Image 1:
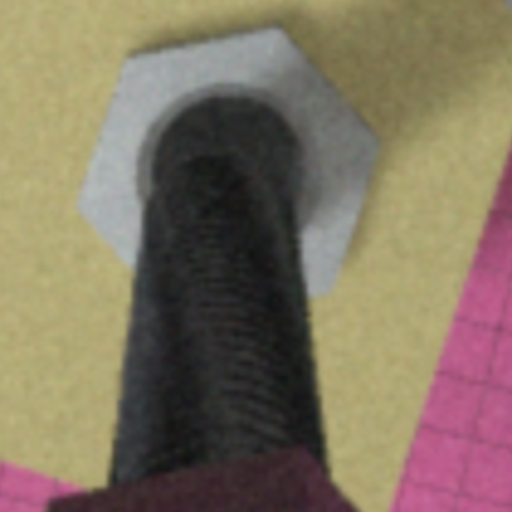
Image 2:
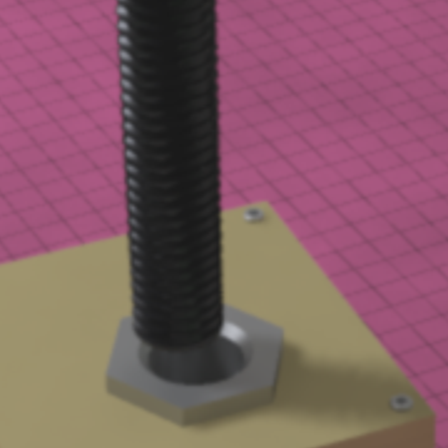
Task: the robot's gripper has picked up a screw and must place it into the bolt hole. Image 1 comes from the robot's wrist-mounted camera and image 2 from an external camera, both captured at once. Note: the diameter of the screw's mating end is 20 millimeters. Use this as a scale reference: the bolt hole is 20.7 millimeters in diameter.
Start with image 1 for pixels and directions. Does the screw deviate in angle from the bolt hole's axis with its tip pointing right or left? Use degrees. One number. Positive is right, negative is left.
0.0
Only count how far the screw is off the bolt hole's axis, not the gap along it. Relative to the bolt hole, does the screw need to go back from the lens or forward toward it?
Forward toward the lens, 3.5 mm.
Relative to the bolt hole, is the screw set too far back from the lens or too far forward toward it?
Too far back from the lens, 3.5 mm.
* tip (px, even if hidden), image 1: (219, 222)
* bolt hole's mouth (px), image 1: (228, 176)
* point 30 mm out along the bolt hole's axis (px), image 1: (230, 258)
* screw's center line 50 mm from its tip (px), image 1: (219, 397)
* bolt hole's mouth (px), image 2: (195, 351)
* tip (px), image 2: (178, 326)
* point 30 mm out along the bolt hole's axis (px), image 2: (191, 233)
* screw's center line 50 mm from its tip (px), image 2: (170, 121)
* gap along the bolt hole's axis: 7.4 mm
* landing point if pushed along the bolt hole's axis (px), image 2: (179, 355)
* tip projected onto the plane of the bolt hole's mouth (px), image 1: (219, 203)
